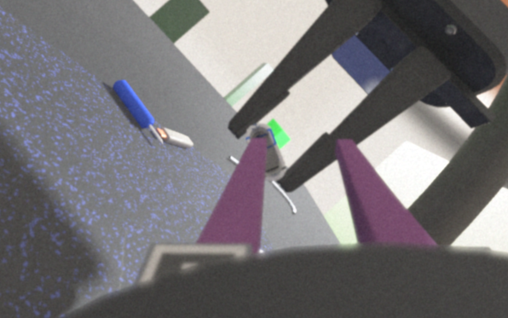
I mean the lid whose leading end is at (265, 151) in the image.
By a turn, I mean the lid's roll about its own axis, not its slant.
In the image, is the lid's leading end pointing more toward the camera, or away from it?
toward
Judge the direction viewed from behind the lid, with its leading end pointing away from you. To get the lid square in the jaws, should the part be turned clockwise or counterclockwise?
clockwise
